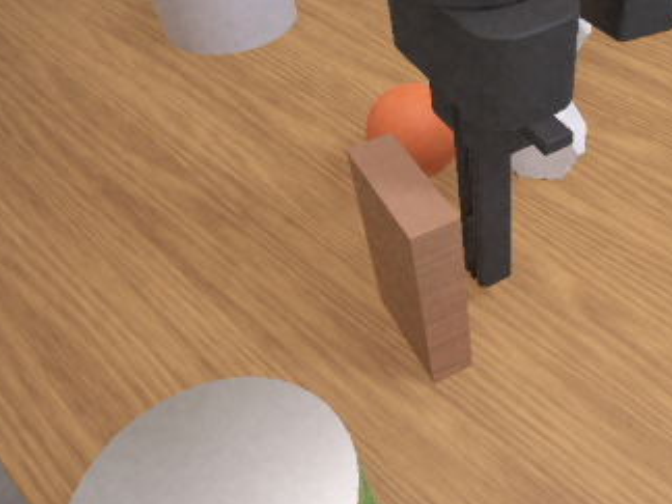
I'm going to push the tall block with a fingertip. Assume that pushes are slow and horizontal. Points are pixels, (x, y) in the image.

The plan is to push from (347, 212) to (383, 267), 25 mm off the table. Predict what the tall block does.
It slides along with almost no turn.
